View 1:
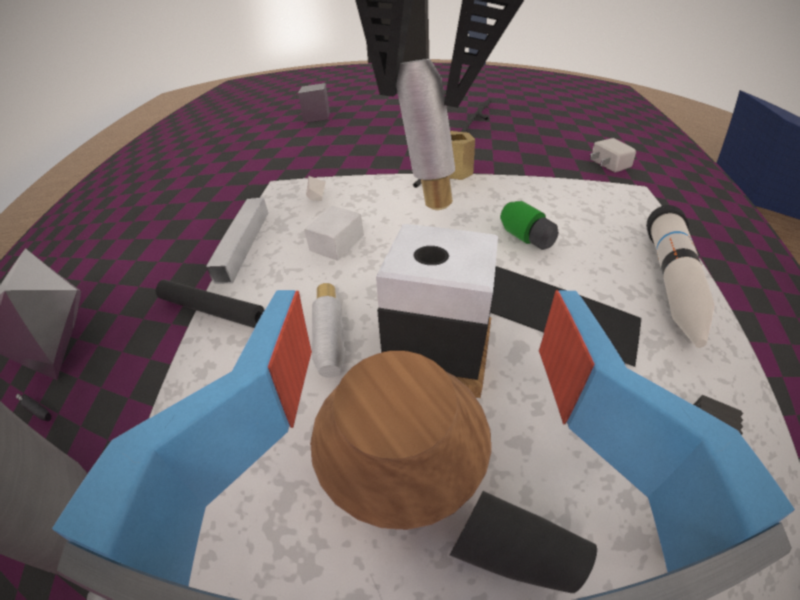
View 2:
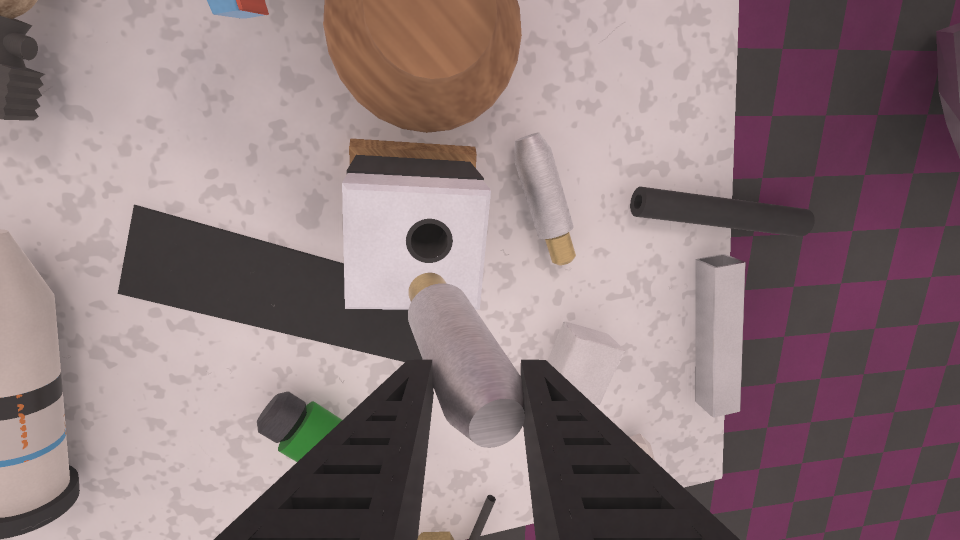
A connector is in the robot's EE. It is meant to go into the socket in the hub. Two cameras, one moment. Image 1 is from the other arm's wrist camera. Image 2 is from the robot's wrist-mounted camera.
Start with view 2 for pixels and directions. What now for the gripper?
Swing the connector's tail end 9 deg left, pivoting on its tip. Shift the connector 0.0027 m right and 0.0070 m to the near side. Then push it straight in.
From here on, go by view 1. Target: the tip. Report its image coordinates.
(439, 206)
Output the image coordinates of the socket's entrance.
(431, 255)
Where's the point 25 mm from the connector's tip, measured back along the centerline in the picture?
(429, 142)
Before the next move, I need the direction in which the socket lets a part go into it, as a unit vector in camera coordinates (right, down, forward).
[0.02, 0.76, 0.65]
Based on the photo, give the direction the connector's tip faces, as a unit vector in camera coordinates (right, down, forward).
[0.18, 0.77, 0.61]
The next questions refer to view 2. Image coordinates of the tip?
(426, 288)
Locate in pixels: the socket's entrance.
(429, 241)
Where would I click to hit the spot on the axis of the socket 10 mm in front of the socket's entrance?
(431, 252)
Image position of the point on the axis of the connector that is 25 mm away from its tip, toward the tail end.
(450, 334)
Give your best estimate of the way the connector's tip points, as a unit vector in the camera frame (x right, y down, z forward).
[-0.31, -0.37, 0.88]
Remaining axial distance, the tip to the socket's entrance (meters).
0.0178 m
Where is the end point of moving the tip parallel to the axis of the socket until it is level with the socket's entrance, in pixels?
(423, 263)
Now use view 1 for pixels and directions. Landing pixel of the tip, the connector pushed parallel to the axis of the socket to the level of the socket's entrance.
(438, 245)
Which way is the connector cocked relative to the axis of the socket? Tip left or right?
right
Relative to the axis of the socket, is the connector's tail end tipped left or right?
left
